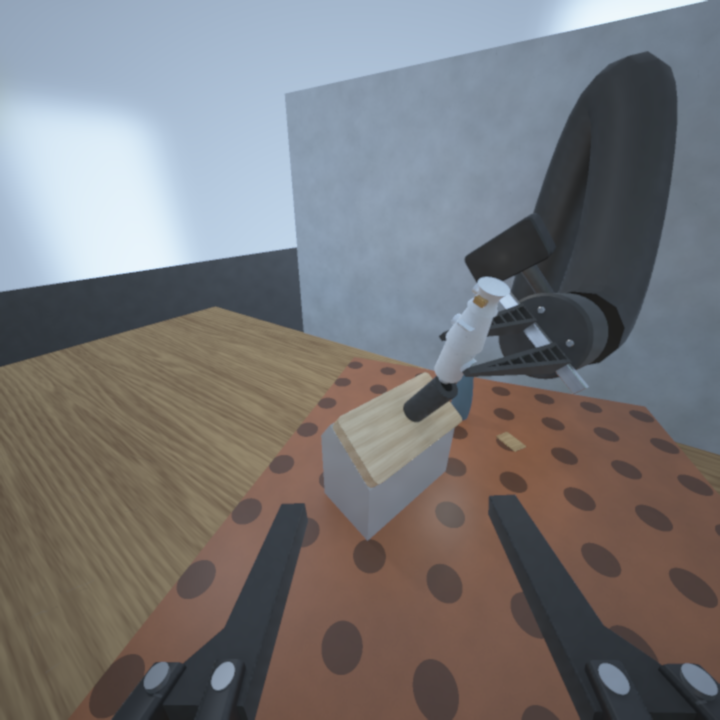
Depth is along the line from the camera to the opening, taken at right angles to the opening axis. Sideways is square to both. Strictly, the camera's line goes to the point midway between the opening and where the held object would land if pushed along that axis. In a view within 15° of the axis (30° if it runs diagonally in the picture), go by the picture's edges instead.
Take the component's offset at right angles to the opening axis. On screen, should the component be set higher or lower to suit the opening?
lower
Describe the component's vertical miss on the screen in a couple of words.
Too far up
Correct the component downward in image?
Yes
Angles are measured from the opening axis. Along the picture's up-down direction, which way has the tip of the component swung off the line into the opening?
Downward
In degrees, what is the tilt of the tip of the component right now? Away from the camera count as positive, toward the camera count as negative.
+7.2°
